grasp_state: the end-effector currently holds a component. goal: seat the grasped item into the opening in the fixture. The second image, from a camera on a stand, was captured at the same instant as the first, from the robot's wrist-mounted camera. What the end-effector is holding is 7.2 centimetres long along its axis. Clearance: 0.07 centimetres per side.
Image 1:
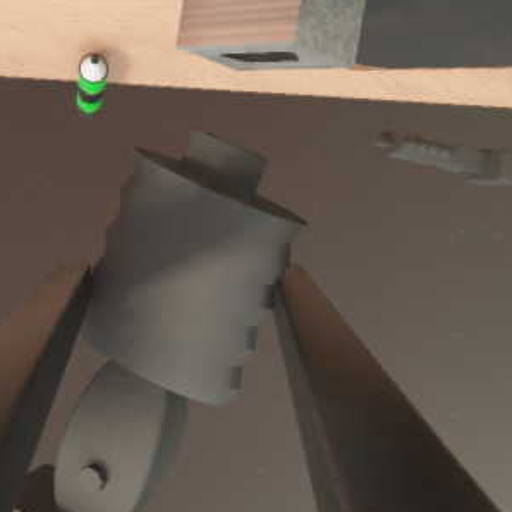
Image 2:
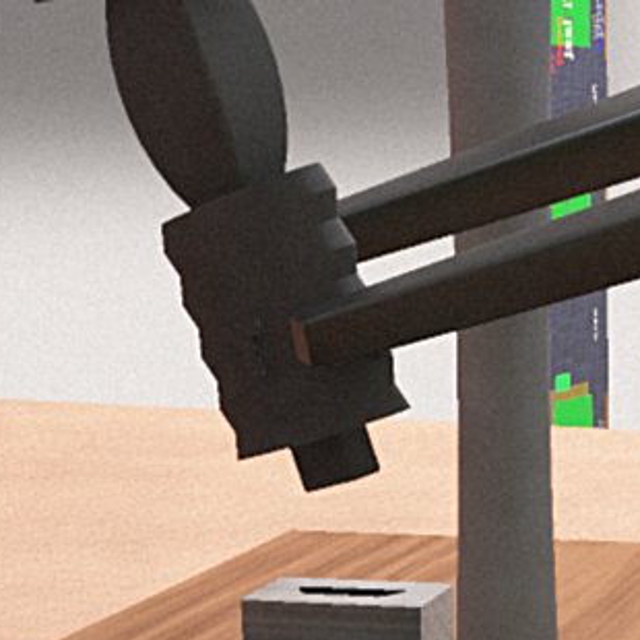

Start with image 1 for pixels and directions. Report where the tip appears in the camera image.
[233, 144]
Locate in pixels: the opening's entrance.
[262, 57]
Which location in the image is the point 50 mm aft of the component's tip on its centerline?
[116, 457]
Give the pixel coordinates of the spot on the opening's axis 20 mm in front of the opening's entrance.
[238, 204]
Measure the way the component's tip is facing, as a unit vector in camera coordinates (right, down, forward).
[0.35, -0.90, -0.27]
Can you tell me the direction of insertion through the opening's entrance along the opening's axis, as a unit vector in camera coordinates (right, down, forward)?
[0.16, -0.99, -0.03]
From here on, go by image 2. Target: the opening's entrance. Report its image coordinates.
[348, 591]
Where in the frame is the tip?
[338, 483]
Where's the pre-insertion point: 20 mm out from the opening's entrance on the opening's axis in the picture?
[342, 416]
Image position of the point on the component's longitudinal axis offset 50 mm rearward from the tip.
[189, 54]
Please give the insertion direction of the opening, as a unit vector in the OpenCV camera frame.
[0.02, 0.97, 0.22]
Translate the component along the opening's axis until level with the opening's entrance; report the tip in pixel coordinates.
[342, 588]
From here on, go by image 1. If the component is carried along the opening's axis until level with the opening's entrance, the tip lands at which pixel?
[248, 54]
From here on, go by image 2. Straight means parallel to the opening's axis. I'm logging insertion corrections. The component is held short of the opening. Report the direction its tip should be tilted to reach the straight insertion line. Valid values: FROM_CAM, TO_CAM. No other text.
FROM_CAM
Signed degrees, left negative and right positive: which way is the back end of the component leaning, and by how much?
-17°
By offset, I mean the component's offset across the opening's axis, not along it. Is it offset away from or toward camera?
Away
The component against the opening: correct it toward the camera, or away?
toward the camera
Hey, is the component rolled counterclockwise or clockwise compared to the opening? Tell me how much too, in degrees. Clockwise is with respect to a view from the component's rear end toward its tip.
clockwise, 24°
